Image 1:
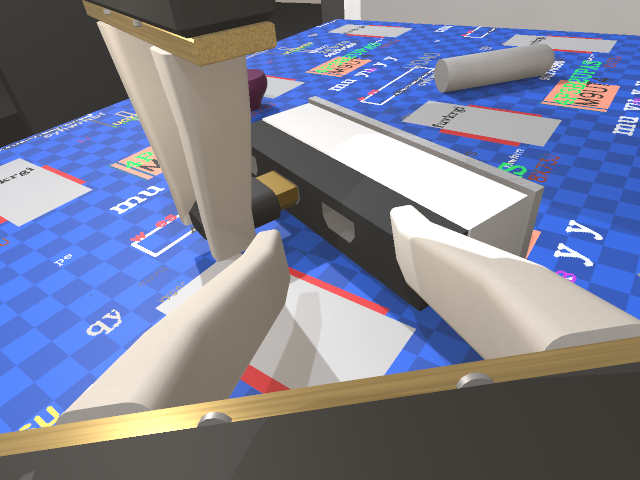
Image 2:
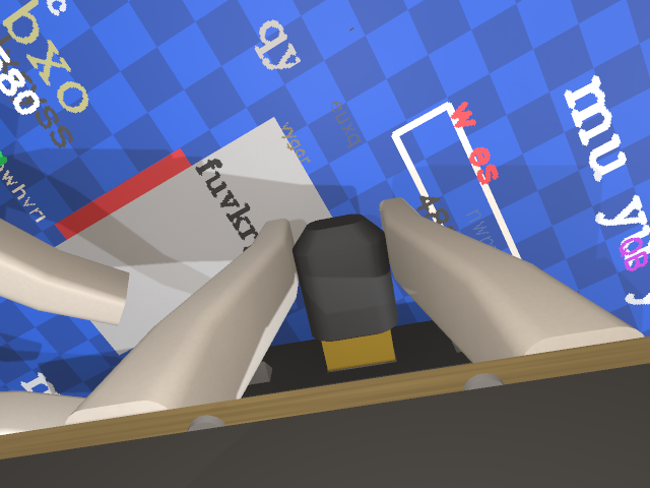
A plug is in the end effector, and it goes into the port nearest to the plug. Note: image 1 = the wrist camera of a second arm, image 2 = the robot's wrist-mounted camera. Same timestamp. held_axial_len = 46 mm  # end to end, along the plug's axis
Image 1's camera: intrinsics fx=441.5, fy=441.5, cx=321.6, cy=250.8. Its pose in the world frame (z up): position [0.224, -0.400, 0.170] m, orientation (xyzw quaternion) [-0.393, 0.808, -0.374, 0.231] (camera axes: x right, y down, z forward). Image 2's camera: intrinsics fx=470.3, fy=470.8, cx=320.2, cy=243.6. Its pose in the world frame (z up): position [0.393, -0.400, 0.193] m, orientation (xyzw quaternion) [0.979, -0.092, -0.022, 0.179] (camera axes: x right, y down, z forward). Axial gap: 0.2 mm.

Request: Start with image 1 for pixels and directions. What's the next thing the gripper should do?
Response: It's lined up and straight, so guide it straight in.
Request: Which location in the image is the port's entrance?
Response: (287, 188)
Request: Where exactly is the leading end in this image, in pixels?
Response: (286, 188)
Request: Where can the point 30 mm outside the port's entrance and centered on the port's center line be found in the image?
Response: (230, 212)
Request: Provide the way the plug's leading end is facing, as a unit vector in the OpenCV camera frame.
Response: [0.81, -0.41, 0.42]
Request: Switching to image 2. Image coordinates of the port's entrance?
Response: (360, 356)
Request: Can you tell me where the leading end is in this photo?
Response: (360, 356)
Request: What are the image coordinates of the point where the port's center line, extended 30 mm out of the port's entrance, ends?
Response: (344, 271)
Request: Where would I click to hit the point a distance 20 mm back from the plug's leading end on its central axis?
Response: (349, 301)
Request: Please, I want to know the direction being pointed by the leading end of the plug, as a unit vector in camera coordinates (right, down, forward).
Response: [0.19, 0.92, 0.35]
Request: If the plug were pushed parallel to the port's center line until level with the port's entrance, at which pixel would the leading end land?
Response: (360, 356)
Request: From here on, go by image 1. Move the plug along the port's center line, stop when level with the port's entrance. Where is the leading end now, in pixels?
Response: (287, 188)
